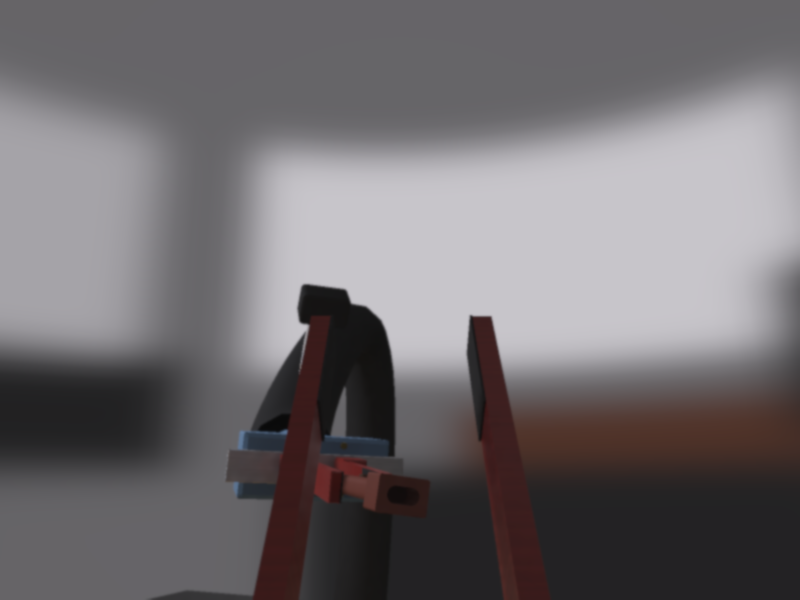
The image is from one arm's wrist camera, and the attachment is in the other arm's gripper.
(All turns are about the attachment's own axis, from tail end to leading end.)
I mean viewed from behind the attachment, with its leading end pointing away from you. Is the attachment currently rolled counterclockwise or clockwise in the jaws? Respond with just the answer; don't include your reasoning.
counterclockwise
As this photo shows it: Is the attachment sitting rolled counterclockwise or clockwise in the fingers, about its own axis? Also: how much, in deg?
clockwise, 5°
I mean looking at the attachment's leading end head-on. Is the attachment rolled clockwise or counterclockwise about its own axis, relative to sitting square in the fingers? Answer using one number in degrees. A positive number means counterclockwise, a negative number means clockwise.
-5
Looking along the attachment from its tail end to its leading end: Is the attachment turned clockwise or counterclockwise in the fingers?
counterclockwise
